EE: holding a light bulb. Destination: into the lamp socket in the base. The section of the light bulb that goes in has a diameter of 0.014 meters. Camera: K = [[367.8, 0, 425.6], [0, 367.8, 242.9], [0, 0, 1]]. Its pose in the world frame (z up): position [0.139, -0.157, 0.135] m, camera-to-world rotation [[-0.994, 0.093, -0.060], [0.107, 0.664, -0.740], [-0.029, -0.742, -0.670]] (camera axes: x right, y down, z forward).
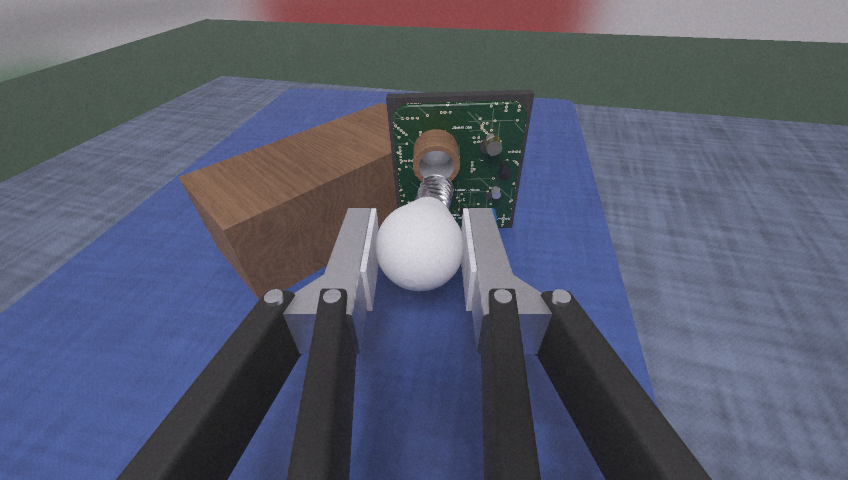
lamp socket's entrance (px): (436, 166)
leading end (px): (437, 186)
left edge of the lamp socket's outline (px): (418, 167)
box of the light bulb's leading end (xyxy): [421, 173, 453, 198]
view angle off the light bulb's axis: 43 degrees
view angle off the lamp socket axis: 30 degrees
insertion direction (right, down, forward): [0.00, -0.67, 0.74]
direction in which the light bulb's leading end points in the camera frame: [0.21, -0.76, 0.61]
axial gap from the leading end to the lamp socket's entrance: 1.6 cm
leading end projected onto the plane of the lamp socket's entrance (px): (436, 165)

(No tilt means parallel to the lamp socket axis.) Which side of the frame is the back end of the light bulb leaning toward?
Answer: Left

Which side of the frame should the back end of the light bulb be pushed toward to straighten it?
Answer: Right

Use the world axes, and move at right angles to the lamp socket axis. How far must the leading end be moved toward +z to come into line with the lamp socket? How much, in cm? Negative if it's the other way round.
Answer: 0.0

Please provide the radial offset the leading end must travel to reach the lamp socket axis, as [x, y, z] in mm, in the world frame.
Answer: [0.0, 0.0, -0.5]

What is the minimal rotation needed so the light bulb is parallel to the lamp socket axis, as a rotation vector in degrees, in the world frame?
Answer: [8, -1, 12]

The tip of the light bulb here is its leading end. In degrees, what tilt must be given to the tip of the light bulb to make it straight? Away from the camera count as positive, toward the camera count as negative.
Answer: +8°

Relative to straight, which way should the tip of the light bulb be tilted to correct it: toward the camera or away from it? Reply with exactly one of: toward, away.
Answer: away

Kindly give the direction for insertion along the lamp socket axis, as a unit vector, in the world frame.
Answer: [-0.11, -0.99, 0.00]
